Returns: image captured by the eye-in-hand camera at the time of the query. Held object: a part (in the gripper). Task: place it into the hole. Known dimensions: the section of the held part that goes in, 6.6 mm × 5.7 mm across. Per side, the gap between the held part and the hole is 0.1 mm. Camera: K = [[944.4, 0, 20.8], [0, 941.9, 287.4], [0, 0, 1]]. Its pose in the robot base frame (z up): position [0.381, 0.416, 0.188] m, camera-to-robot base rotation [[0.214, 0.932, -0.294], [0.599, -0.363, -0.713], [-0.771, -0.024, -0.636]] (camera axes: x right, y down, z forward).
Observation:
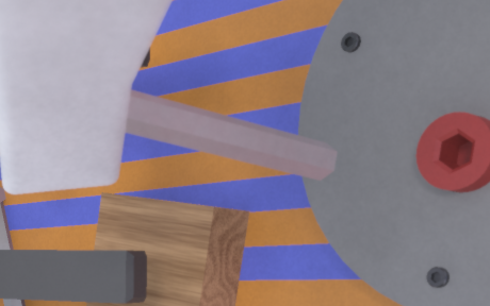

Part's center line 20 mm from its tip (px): [234, 138]

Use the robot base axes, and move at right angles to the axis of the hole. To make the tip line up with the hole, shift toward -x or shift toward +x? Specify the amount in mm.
1.4 mm -x
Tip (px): [324, 162]

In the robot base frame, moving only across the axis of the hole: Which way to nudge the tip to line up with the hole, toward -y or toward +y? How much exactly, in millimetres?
8.9 mm +y

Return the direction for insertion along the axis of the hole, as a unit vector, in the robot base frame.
[0.00, 0.00, -1.00]

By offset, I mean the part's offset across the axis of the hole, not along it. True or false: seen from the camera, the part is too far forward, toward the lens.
False

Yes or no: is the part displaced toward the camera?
No
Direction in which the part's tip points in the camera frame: [0.88, 0.13, 0.46]
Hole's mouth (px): [453, 151]

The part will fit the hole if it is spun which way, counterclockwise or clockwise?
clockwise
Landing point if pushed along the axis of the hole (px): [413, 179]

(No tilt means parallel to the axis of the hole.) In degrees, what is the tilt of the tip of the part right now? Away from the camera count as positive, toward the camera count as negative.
-13.2°

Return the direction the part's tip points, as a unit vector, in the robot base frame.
[0.17, 0.15, -0.97]

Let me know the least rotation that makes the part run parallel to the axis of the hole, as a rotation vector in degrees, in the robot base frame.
[-9, 10, 0]
